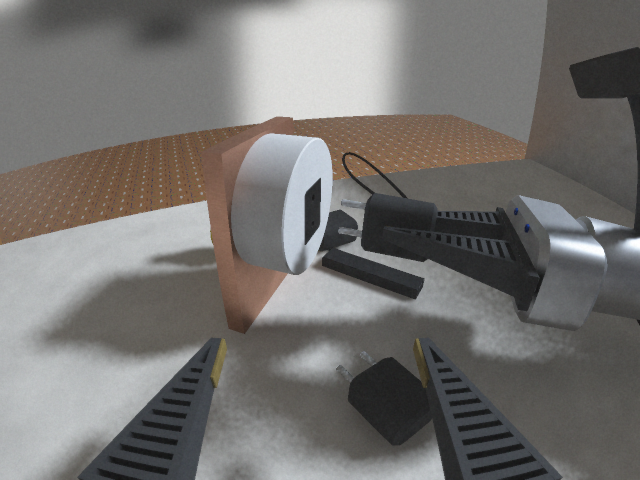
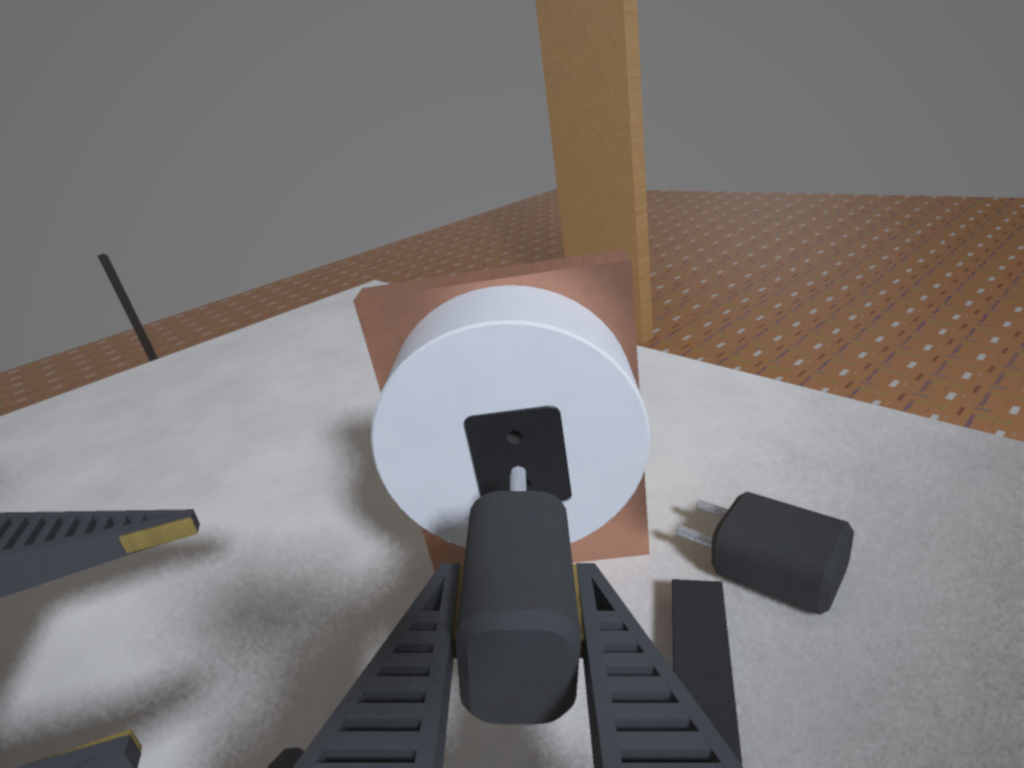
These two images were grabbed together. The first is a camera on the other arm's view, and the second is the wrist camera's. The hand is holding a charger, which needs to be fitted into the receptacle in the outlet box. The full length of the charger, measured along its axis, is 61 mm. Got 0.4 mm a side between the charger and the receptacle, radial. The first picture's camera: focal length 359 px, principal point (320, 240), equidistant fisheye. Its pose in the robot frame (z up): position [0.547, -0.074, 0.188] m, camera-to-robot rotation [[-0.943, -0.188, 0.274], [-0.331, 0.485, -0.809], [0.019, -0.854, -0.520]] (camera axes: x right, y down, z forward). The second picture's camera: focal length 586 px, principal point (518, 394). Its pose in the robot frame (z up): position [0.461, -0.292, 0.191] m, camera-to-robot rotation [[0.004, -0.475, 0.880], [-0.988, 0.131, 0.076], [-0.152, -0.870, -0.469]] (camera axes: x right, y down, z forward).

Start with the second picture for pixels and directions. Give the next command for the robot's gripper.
Twist the charger 9° anticlockwise, as seen from its back end. Then push it straight in.
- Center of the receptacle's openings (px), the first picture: (313, 211)
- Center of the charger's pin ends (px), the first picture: (340, 216)
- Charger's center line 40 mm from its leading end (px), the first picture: (400, 227)
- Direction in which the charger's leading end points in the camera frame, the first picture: [-0.94, -0.19, 0.27]
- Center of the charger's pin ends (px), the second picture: (518, 497)
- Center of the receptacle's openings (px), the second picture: (519, 461)
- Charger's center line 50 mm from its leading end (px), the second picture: (518, 636)
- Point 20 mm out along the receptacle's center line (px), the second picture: (519, 499)
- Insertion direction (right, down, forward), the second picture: [0.00, -0.48, 0.88]
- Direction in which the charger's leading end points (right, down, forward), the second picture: [0.00, -0.48, 0.88]
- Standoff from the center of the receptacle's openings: 19.1 mm
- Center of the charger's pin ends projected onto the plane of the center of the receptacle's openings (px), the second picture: (518, 460)
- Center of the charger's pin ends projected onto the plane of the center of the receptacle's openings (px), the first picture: (312, 211)
